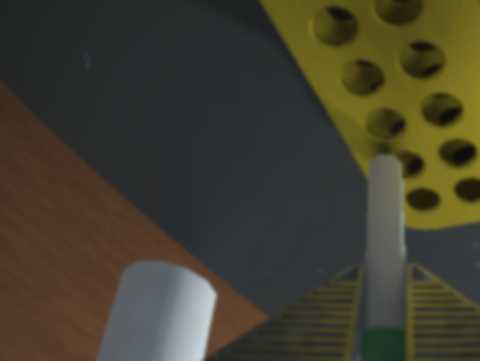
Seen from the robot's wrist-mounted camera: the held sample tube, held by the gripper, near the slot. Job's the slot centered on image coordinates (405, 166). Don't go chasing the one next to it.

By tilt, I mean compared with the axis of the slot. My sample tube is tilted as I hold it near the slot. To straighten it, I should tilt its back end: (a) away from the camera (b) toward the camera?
b
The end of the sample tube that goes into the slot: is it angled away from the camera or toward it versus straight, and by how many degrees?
Toward the camera, 2°
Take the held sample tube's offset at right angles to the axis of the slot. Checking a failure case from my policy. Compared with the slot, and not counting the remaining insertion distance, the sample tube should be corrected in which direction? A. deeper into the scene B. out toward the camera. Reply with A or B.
A
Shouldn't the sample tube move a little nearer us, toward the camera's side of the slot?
No
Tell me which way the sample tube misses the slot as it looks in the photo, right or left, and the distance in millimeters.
Left, 7 millimeters
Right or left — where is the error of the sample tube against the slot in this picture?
Left
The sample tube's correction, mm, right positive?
7 mm
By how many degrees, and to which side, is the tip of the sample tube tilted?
5° to the left
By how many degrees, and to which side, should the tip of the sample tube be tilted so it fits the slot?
5° to the right
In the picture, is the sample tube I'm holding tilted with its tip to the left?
Yes
